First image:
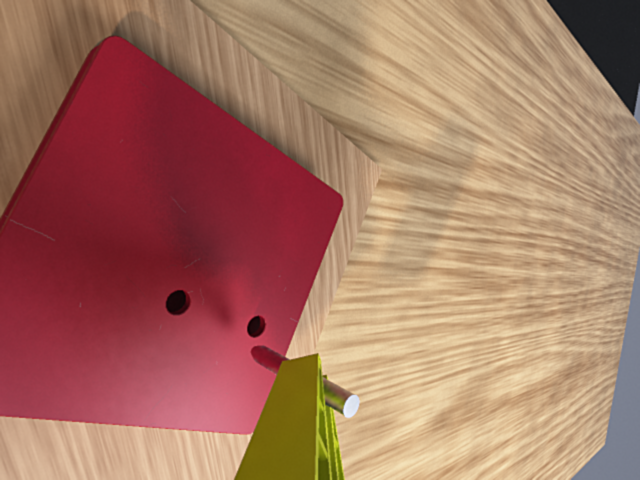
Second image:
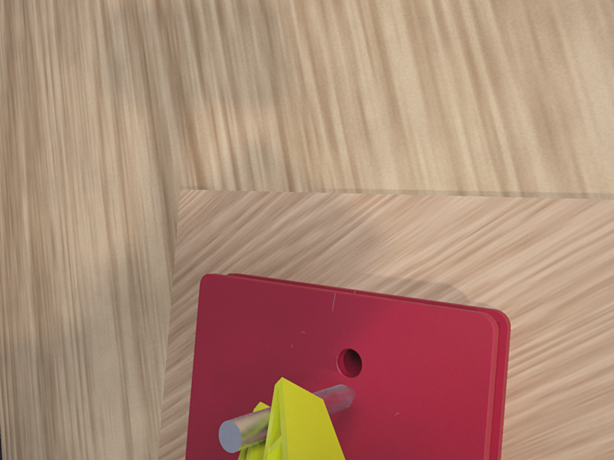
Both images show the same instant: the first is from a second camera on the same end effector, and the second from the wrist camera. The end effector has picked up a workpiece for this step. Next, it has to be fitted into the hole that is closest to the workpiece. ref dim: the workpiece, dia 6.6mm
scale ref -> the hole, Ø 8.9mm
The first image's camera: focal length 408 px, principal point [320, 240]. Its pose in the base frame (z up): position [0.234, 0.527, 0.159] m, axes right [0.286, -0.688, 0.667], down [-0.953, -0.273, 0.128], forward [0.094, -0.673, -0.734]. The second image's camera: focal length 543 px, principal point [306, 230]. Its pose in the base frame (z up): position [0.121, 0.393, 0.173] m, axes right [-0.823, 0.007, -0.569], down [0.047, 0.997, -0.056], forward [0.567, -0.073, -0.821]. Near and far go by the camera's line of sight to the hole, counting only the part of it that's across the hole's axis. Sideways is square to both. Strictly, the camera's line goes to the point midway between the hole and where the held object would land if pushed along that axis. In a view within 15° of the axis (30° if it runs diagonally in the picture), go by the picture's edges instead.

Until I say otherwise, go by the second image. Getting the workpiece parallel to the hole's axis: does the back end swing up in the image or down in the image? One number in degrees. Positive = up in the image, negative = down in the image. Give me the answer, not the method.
-0.5
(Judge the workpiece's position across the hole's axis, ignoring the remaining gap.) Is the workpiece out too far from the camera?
No
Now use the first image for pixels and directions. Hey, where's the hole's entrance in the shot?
[256, 326]
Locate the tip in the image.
[255, 350]
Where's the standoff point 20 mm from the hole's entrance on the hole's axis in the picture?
[286, 341]
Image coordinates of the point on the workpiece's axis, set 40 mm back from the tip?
[327, 392]
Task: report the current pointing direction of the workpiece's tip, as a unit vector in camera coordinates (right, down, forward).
[-0.67, -0.12, 0.73]
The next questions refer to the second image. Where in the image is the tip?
[349, 393]
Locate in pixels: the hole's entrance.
[349, 363]
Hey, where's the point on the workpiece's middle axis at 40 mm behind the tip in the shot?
[259, 425]
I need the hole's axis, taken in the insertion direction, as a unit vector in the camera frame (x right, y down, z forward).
[0.57, 0.06, 0.82]
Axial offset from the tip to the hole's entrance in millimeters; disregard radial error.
11.7 mm
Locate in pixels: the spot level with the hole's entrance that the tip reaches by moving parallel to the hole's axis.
[368, 386]
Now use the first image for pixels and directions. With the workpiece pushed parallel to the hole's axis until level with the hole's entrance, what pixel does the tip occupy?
[238, 341]
